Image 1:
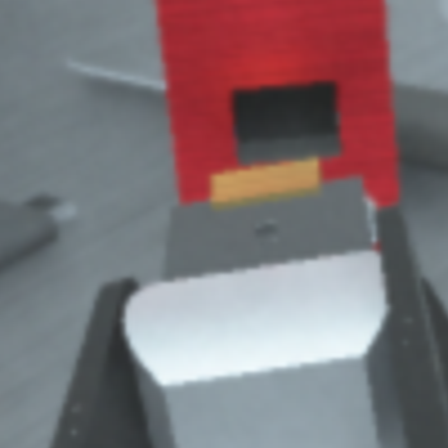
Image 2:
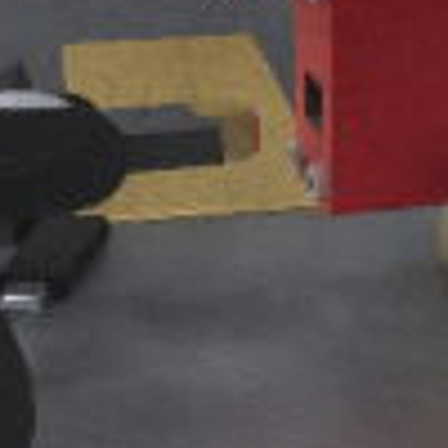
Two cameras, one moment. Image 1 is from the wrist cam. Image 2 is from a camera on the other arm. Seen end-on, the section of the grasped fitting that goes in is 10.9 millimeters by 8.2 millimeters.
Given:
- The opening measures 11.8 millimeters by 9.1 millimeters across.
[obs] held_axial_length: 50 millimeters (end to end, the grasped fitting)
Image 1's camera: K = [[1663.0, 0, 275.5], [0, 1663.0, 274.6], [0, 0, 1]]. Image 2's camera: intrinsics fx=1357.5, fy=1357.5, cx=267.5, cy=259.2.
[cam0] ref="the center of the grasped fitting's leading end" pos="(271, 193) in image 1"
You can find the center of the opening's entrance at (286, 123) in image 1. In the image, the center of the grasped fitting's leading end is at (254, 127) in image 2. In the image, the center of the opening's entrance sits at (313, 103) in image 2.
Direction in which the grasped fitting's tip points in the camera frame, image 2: [0.97, -0.11, 0.20]
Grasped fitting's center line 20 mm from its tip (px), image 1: (272, 271)
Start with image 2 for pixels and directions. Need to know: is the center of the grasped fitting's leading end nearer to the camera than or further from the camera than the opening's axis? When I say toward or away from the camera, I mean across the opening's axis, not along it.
Further
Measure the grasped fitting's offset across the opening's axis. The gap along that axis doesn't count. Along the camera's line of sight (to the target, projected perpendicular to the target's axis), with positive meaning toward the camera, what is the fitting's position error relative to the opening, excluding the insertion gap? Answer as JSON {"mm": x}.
{"mm": -3.3}
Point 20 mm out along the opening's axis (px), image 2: (198, 113)
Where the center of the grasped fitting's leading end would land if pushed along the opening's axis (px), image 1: (271, 159)
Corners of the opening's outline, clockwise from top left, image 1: (229, 88), (336, 79), (342, 157), (237, 166)
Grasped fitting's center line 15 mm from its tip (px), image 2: (168, 135)
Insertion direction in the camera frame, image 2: [0.97, -0.11, 0.20]
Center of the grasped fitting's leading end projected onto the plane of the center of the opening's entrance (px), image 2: (310, 122)
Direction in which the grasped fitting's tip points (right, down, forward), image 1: [-0.01, -0.42, 0.91]
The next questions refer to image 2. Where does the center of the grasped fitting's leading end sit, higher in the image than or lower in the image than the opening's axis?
Lower
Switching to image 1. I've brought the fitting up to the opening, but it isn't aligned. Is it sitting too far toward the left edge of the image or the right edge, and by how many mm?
The left edge, 1.8 mm
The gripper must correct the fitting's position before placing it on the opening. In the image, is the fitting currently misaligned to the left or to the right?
To the left
